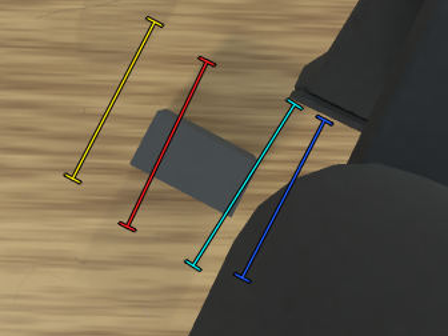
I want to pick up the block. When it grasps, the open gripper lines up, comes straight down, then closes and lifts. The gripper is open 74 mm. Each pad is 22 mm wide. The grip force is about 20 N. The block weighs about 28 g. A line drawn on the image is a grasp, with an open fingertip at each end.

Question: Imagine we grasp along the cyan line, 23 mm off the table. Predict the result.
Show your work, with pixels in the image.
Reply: Open fingertips: [193, 265] and [294, 104]
Way in: clear.
The fingers overlap it by 10 mm from their tips.
Width at the pads: 22 mm
Once gripped, the pads press on it head-on.
Weight: about 28 g
Center of mass: [196, 159], 17 mm horizontally from the middle of where it's gripped
The pads can hold that.
Answer: It's held firmly, and lifts cleanly.
